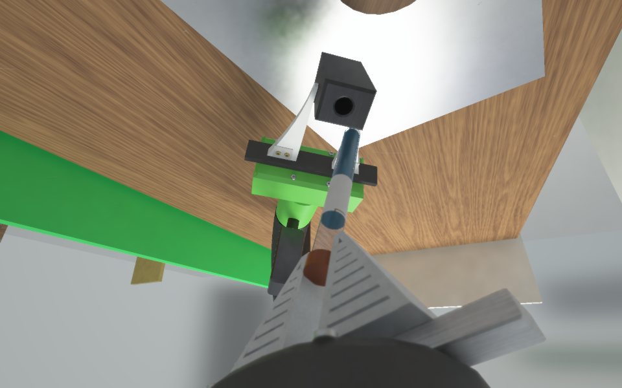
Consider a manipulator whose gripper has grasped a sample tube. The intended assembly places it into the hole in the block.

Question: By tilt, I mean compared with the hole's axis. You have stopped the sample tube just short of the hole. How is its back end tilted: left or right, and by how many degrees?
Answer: Left, 11°
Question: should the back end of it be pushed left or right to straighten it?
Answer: right
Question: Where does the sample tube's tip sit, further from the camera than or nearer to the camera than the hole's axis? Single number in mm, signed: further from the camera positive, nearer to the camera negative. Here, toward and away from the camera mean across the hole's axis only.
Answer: +10
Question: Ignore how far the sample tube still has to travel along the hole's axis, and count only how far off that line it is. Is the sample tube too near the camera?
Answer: No
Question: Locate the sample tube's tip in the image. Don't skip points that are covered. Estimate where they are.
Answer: (352, 134)
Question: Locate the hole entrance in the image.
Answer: (343, 106)
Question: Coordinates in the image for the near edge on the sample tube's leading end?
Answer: (350, 127)
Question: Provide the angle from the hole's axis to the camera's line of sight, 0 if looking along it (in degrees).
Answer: 21 degrees
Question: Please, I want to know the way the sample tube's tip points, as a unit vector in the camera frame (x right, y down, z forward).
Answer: [0.20, -0.59, 0.78]
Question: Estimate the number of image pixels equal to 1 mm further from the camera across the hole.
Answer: 1.5
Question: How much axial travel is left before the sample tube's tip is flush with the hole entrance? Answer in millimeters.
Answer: 19 mm
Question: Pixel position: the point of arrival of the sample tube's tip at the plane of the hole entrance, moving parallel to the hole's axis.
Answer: (349, 121)
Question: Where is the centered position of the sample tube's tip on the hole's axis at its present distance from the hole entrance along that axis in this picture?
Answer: (346, 118)
